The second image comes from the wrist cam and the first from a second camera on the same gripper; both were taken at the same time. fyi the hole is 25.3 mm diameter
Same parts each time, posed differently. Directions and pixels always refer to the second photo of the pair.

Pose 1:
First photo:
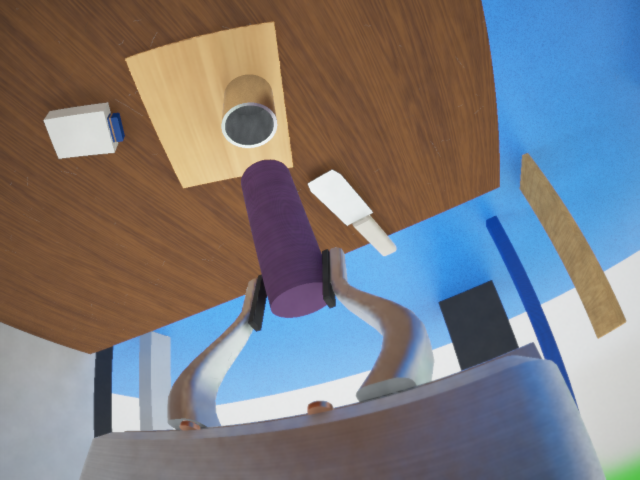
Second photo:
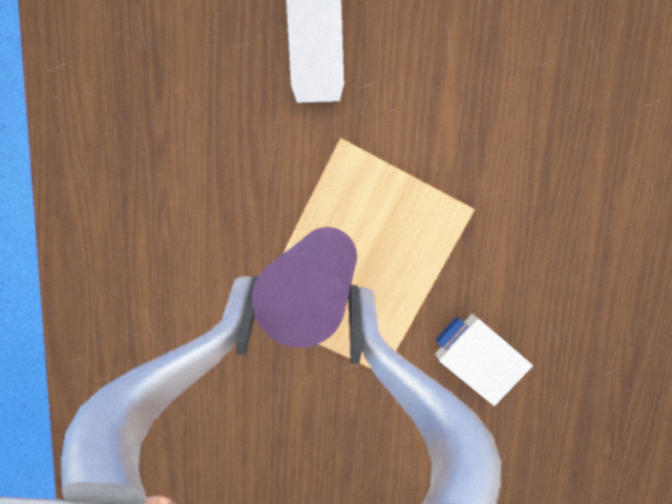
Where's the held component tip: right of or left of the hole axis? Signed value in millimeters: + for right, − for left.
+3
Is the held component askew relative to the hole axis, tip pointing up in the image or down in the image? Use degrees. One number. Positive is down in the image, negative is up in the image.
+1
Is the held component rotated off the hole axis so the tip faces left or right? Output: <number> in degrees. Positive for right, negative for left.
+8
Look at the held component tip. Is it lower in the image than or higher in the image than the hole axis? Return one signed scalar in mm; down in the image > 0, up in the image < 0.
-15
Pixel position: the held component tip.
[327, 256]
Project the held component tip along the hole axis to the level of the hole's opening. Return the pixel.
[326, 245]
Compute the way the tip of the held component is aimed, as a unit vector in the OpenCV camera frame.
[0.09, -0.16, 0.98]

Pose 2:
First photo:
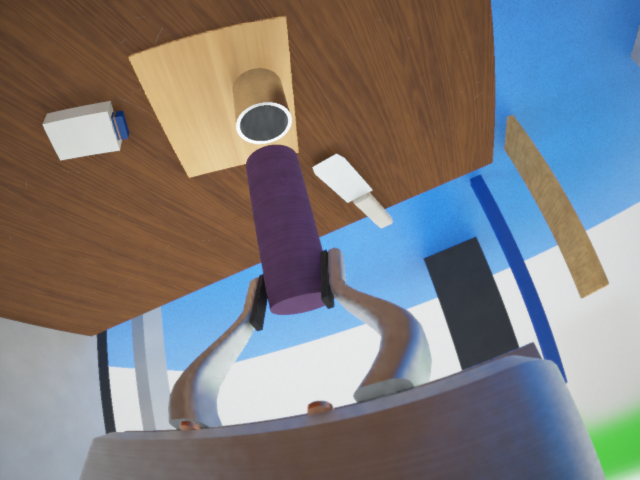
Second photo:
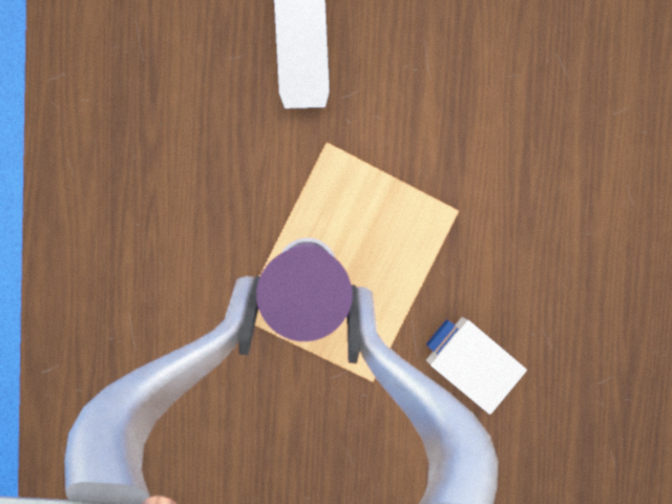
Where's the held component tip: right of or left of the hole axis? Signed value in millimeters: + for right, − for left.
0
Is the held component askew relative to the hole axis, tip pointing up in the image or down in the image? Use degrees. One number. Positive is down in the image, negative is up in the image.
0
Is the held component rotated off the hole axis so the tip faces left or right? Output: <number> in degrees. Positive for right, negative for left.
0
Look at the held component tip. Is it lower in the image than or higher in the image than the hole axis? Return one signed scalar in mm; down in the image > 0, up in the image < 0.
0
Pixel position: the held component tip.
[306, 272]
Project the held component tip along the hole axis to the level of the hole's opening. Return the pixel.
[307, 268]
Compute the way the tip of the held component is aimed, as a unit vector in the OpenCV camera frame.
[-0.06, -0.03, 1.00]

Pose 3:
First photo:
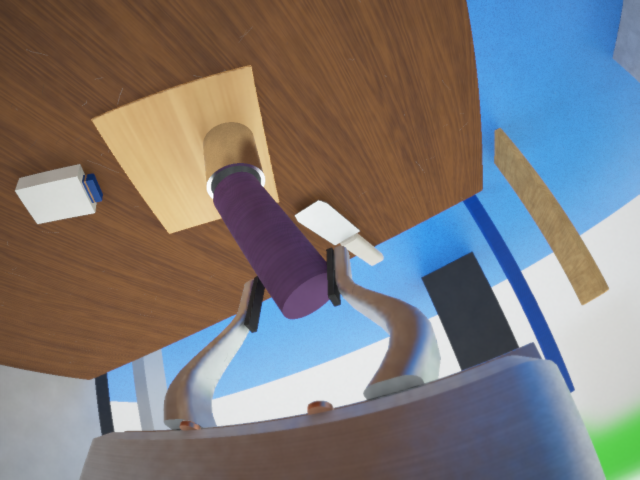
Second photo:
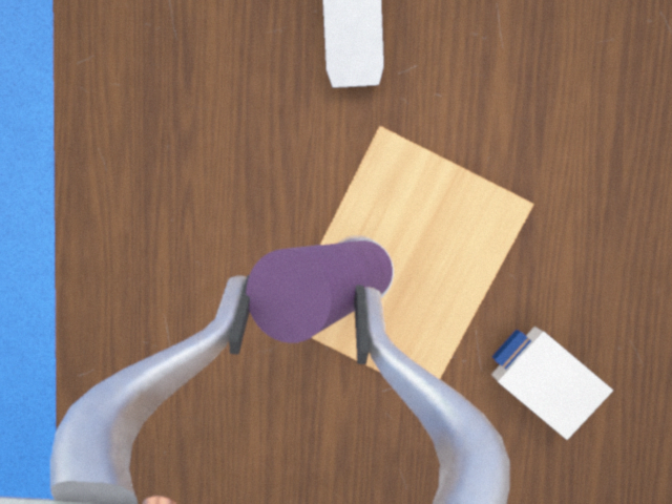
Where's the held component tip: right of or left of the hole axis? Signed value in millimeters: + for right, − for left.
+2
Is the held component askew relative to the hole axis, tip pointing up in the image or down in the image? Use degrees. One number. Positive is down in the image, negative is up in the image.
+1
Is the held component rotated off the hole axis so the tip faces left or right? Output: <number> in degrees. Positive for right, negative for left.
+19
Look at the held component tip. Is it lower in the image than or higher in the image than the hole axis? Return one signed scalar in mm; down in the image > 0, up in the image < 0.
-1
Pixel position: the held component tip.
[363, 270]
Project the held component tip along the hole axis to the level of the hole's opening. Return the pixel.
[362, 269]
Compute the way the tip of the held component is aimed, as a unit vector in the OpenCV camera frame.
[0.35, -0.06, 0.94]
